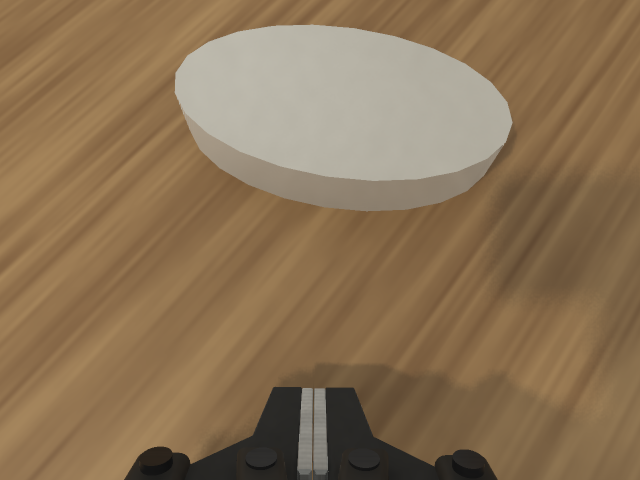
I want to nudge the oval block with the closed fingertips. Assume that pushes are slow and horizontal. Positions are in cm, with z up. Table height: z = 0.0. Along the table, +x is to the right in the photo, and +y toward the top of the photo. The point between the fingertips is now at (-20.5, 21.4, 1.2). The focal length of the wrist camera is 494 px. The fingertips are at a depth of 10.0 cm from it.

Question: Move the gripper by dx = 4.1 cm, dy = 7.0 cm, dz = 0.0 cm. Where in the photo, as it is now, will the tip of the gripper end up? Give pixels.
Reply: (475, 143)

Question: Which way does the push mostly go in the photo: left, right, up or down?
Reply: up

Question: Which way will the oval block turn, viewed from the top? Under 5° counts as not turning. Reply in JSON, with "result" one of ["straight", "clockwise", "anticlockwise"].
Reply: {"result": "anticlockwise"}

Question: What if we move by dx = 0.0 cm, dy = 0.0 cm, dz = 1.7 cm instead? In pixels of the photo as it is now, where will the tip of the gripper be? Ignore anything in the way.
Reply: (313, 436)

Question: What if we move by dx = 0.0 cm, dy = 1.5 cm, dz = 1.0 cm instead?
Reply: (313, 354)

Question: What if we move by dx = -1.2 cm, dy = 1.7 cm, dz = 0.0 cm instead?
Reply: (258, 351)

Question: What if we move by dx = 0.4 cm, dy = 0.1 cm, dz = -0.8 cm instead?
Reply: (330, 430)

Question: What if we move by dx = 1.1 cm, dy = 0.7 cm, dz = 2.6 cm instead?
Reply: (382, 391)
